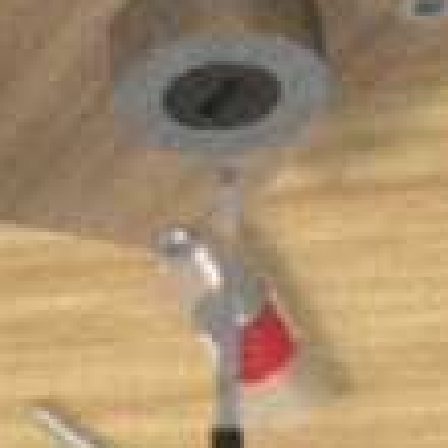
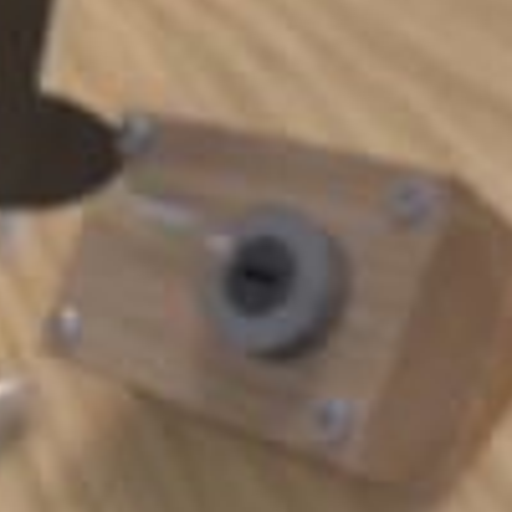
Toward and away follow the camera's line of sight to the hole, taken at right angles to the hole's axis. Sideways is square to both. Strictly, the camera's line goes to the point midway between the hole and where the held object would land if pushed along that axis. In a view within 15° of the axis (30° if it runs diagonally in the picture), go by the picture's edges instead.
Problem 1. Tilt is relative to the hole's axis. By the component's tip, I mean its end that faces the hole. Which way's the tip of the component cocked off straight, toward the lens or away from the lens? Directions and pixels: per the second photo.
Toward
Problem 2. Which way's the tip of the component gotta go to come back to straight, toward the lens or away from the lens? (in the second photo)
Away
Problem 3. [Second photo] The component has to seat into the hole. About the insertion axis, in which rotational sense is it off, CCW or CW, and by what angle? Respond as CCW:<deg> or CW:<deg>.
CCW:30
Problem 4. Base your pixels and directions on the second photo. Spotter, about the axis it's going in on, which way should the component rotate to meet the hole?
Clockwise
